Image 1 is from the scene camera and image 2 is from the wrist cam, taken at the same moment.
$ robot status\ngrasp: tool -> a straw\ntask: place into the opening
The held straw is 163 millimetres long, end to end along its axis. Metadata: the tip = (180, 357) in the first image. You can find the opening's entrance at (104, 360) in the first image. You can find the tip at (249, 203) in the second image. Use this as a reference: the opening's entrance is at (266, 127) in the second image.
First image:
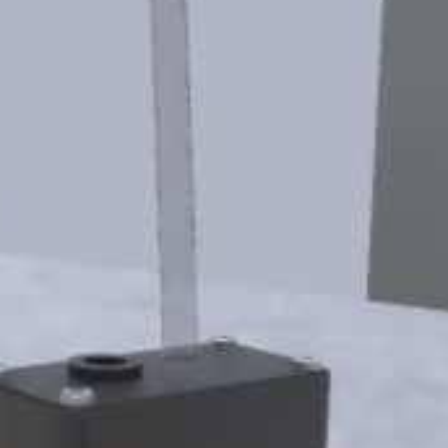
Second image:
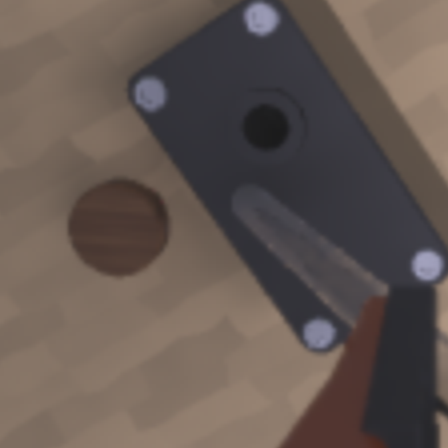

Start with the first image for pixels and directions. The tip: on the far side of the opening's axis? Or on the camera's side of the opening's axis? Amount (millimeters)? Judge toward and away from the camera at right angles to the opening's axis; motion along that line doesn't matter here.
camera's side, 2 mm
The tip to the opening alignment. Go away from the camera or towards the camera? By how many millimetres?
away, 2 mm
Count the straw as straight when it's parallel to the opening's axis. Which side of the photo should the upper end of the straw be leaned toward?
The right.
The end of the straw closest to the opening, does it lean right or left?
It leans right.
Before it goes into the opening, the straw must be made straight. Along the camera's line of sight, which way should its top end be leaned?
Toward the camera
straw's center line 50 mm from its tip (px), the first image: (173, 131)
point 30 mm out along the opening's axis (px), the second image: (240, 150)
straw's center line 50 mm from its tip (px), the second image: (301, 248)
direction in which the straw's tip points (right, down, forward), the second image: [-0.34, -0.22, 0.92]
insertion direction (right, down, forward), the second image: [0.02, -0.26, 0.97]
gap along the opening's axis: 2 mm
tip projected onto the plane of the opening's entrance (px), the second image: (251, 201)
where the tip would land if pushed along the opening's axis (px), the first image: (180, 365)
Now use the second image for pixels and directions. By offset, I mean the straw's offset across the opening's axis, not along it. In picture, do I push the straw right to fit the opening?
Yes
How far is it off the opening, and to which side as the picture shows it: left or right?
4 mm to the left
